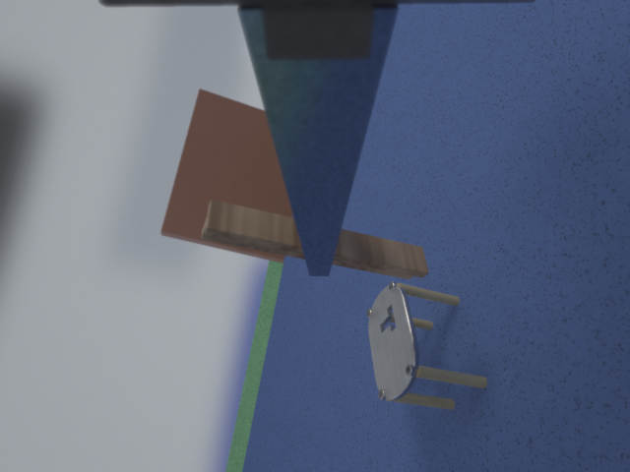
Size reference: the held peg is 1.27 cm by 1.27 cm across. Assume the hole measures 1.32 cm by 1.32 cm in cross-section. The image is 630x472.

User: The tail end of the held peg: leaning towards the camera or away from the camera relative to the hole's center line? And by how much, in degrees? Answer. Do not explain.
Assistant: 2° towards

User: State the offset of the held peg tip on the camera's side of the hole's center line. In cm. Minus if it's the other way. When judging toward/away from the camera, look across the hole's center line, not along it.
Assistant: 3.28

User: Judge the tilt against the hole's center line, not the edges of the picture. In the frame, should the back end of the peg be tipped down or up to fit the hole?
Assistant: up

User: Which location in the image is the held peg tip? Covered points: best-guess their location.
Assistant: (417, 267)

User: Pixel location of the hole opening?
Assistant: (387, 322)

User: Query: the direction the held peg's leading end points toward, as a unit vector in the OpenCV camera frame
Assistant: [0.92, 0.20, 0.33]

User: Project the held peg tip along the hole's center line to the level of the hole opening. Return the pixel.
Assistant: (436, 272)
